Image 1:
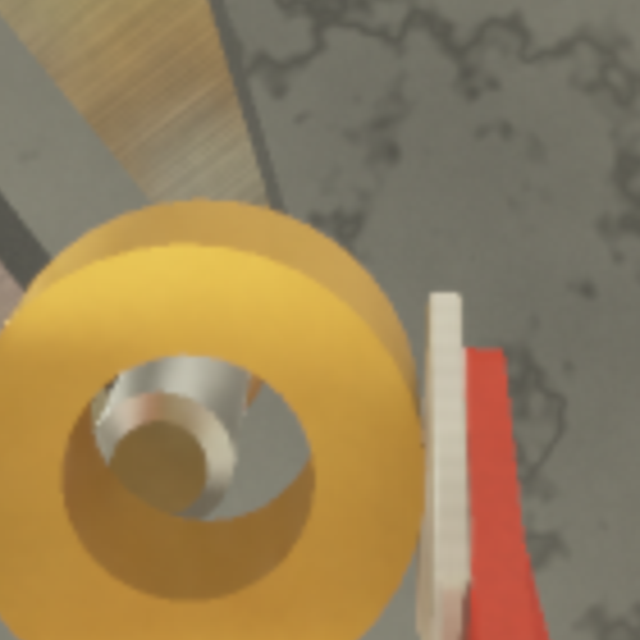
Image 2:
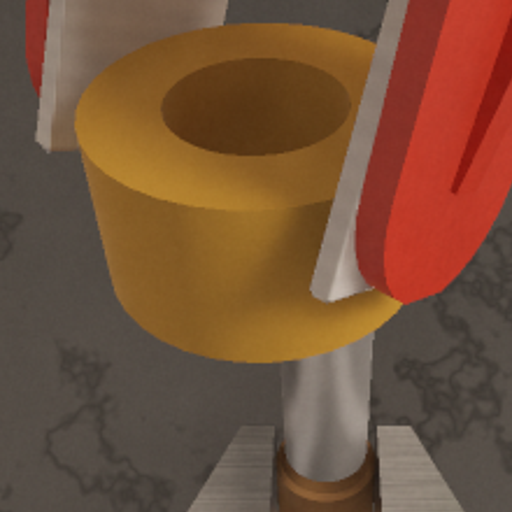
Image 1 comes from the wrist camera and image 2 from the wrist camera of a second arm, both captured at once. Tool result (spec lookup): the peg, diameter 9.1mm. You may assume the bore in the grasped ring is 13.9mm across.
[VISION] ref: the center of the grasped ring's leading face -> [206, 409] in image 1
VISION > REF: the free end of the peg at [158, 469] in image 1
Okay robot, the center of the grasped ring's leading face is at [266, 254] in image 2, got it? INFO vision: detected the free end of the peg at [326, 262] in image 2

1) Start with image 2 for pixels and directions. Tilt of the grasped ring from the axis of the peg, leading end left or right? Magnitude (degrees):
0 deg
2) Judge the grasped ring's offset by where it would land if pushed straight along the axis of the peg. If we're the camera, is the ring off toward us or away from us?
toward us
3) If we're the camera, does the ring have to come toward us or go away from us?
away from us
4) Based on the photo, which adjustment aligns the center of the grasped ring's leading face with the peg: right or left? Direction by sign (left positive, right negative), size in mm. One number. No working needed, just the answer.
-5.2
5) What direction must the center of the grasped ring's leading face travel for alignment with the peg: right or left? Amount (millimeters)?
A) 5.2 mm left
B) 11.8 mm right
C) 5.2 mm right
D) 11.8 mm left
C
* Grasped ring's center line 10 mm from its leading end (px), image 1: [194, 457]
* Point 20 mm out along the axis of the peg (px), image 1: [125, 578]
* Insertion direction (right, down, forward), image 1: [-0.01, -0.11, 0.99]
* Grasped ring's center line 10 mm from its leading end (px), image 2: [259, 153]
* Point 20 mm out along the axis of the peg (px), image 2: [326, 45]
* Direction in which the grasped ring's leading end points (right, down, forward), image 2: [0.00, 0.68, 0.73]
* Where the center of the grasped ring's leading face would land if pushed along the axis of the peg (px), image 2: [267, 274]
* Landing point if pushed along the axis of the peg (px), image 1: [208, 400]
